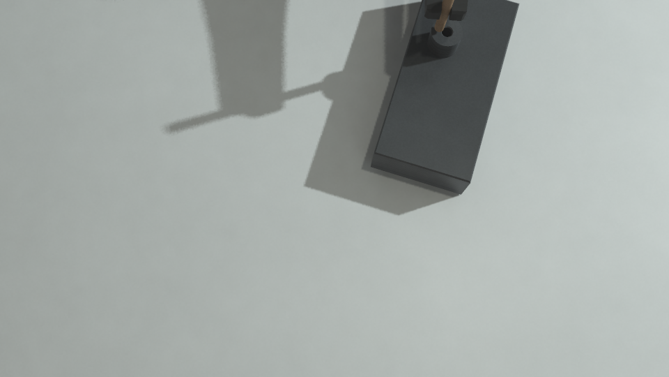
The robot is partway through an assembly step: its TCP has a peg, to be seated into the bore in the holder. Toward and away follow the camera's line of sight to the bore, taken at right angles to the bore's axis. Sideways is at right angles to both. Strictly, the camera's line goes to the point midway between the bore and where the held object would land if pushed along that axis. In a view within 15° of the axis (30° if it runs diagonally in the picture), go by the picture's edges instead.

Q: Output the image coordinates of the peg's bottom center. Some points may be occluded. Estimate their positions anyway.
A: (439, 27)
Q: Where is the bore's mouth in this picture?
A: (447, 31)
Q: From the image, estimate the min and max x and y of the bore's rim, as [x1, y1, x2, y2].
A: [441, 27, 452, 36]
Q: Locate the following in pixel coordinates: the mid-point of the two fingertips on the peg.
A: (445, 16)
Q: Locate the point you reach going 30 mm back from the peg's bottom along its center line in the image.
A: (448, 1)
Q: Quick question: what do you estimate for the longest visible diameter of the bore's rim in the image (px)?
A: 10 px
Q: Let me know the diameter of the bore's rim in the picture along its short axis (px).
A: 9 px
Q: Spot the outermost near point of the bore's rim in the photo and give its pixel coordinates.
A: (445, 36)
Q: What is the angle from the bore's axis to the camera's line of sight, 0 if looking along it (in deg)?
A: 29°
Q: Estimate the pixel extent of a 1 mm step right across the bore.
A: 2.1
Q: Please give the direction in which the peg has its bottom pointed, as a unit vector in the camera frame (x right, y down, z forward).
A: [0.02, 0.14, 0.99]
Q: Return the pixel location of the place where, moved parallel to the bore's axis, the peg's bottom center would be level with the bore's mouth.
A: (438, 29)
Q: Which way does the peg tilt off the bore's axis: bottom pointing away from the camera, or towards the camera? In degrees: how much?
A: away, 7°
